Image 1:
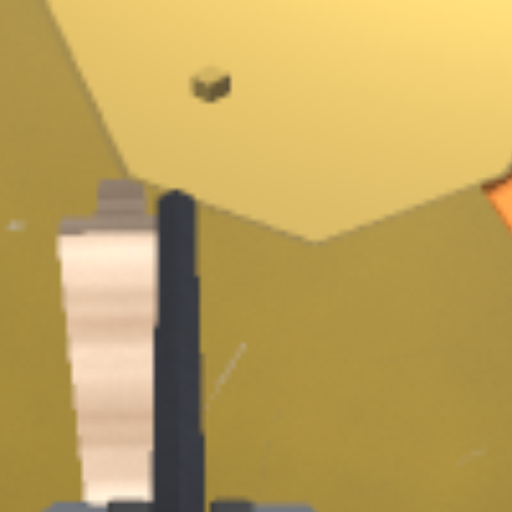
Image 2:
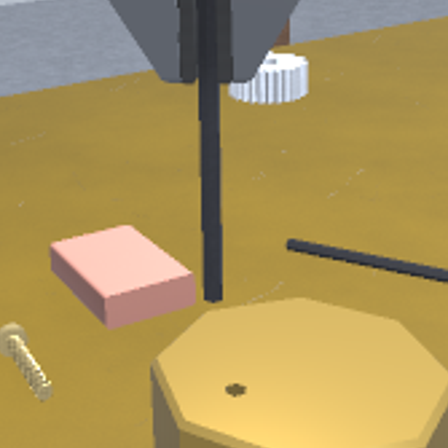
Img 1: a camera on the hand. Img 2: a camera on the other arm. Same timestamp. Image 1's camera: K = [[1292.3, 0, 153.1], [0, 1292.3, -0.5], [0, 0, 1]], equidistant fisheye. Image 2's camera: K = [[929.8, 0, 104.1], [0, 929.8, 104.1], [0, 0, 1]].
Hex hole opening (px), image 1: (210, 84)
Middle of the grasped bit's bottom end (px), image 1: (176, 206)
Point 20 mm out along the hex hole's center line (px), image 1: (216, 183)
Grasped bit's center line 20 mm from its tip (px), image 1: (177, 348)
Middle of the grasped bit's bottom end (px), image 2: (213, 298)
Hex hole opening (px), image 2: (235, 389)
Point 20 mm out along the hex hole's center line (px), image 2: (233, 286)
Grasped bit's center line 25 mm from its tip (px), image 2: (210, 158)
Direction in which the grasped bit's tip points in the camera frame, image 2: [0.05, 0.96, 0.29]
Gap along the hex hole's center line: 19.0 mm
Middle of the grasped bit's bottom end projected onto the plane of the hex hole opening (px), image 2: (216, 397)
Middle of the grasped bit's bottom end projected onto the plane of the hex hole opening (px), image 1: (176, 109)
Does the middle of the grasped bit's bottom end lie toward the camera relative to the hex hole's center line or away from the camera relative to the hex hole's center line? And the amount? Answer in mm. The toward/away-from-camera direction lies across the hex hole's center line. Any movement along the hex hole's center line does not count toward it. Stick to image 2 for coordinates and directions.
2.3 mm toward
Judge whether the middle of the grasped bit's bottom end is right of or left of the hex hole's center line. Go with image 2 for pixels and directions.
Left
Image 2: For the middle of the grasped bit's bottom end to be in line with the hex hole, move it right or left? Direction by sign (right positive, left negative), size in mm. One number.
3.4
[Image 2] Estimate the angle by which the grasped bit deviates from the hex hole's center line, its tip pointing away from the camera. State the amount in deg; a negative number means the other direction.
0
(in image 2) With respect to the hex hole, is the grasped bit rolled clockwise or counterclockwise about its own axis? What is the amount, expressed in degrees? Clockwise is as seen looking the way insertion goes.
Can't tell exactly from this view: probably between 26° clockwise and 9° counterclockwise. A closer look or another angle would help.
